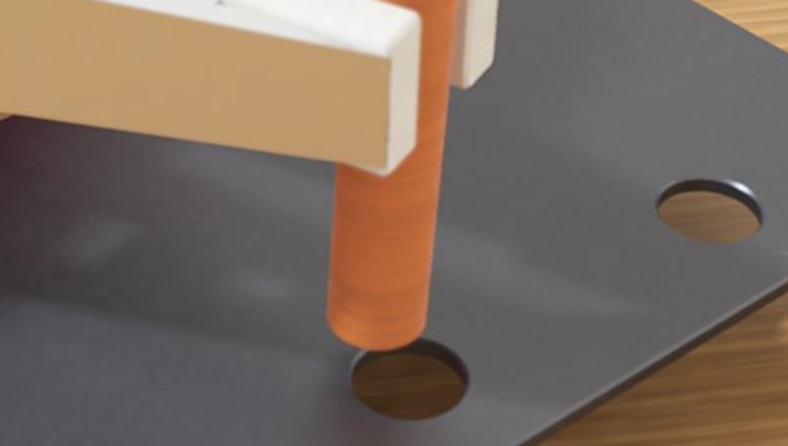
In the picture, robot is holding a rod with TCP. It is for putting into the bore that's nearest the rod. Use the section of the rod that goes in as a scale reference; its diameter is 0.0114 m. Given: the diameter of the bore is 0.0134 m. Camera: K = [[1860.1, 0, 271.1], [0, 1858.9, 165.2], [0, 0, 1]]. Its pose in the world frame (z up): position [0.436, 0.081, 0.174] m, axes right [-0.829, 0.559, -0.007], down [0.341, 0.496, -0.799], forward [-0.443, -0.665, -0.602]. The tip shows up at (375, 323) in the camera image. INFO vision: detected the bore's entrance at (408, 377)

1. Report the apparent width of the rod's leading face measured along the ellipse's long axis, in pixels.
79
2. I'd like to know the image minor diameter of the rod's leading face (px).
52
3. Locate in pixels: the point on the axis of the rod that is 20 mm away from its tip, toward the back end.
(386, 186)
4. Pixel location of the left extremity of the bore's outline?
(351, 374)
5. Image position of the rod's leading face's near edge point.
(374, 350)
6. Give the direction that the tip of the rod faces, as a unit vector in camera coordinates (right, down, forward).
[-0.03, 0.80, 0.60]
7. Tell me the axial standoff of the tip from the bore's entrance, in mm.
4.7
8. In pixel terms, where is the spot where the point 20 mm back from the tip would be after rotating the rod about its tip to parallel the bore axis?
(380, 187)
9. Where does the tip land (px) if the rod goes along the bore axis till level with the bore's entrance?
(374, 352)
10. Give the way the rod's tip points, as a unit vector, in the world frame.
[0.03, -0.01, -1.00]
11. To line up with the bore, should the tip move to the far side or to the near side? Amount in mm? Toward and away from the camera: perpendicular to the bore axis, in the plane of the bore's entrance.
3.9 mm to the near side
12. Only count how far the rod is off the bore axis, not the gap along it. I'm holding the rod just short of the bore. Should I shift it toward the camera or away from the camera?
I should shift it toward the camera.
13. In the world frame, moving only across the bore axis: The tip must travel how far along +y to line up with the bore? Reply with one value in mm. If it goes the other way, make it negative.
5.6
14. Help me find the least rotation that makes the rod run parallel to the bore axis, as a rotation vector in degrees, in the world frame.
[1, 2, 0]
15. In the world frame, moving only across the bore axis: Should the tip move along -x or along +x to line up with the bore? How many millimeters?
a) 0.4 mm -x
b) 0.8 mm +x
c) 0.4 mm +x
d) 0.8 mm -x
d
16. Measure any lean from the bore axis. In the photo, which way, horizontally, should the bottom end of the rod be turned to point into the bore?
Right
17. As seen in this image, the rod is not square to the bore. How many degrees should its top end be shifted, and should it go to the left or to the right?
2 degrees, to the left
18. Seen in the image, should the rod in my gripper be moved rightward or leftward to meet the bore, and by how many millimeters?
Rightward, 4.1 mm
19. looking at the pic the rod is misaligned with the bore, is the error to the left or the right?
to the left
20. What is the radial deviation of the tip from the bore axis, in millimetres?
5.7
